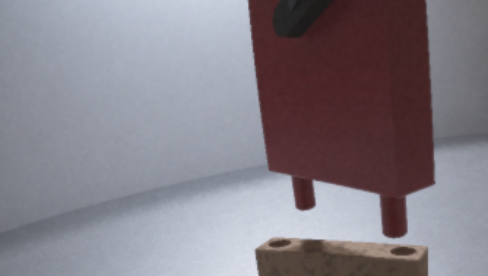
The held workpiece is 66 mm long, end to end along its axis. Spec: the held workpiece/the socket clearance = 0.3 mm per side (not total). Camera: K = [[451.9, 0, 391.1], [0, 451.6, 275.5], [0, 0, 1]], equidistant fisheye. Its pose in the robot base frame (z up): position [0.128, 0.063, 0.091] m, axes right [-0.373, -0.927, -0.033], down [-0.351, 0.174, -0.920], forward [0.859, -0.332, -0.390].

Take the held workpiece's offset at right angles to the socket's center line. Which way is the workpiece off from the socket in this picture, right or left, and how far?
Right, 2.6 mm
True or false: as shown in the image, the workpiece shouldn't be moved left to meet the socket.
False
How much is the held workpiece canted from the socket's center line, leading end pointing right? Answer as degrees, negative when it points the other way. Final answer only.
2.5
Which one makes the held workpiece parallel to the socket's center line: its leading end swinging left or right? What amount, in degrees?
Left, 2.5 degrees
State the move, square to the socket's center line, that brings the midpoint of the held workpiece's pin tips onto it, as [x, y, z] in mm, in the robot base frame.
[0.2, 2.7, 0.0]
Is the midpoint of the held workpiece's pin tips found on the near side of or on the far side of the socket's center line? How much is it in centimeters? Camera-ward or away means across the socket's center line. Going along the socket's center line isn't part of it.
Far side, 0.05 cm
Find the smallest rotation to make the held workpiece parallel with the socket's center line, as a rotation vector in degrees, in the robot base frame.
[3, 4, 0]
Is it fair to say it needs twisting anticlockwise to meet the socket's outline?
Yes
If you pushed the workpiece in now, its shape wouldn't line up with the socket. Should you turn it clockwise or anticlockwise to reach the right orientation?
Turn it anticlockwise.
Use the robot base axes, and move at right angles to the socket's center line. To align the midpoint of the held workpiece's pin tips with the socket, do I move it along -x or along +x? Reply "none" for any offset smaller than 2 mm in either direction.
none
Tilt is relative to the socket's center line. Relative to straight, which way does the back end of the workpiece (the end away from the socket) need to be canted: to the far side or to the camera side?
Far side
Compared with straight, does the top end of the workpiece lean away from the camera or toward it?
toward
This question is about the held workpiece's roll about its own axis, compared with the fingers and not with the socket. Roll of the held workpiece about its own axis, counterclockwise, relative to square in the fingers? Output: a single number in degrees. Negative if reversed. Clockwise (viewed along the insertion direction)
0.0
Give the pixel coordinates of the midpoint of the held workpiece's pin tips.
(345, 219)
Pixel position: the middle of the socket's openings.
(338, 247)
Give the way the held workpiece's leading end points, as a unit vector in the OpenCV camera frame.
[0.07, 0.88, 0.46]
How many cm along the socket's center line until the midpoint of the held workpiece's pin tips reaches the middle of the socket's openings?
0.74 cm
